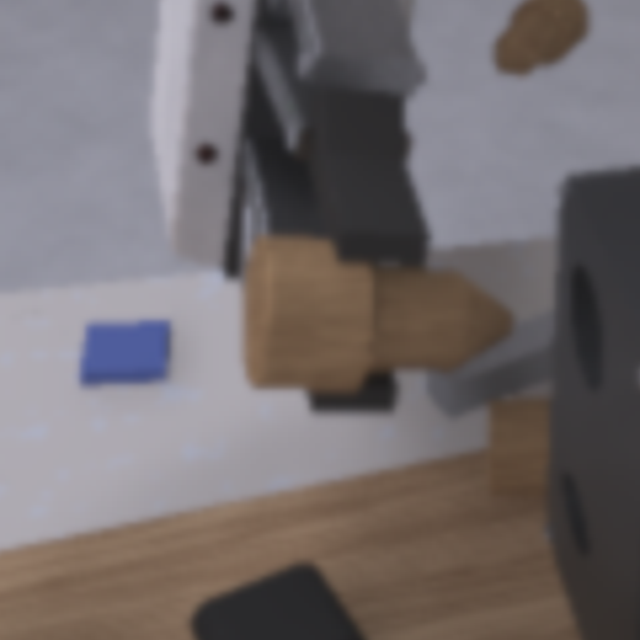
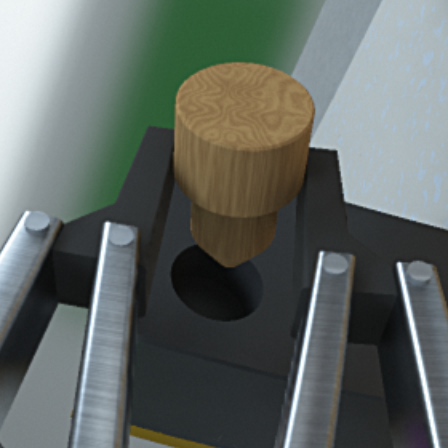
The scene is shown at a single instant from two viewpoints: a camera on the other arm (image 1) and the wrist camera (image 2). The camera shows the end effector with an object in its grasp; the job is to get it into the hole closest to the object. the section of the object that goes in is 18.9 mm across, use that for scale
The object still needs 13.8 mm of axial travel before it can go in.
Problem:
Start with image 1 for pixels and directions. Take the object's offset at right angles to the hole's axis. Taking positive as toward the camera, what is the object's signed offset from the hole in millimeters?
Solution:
-2.3 mm

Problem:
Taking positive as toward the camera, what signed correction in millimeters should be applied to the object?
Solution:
+2.3 mm

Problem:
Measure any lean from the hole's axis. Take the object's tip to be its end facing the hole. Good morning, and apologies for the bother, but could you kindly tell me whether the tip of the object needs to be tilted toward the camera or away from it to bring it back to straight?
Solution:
Toward

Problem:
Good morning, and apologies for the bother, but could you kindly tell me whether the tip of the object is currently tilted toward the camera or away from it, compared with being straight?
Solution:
Away
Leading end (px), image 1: [509, 323]
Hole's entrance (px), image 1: [586, 327]
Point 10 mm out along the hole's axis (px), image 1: [533, 334]
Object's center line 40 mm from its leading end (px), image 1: [296, 314]
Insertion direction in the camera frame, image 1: [0.98, -0.14, 0.16]
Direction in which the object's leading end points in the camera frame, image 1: [0.95, 0.03, 0.32]
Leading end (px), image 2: [229, 259]
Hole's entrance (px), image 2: [217, 281]
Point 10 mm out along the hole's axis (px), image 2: [229, 258]
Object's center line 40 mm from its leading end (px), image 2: [242, 131]
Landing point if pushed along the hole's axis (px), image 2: [213, 291]
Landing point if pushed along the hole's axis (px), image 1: [581, 313]

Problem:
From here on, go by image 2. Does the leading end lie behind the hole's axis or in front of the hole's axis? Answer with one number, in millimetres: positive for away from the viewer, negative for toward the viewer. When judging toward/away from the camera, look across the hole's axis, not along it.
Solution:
-3.5
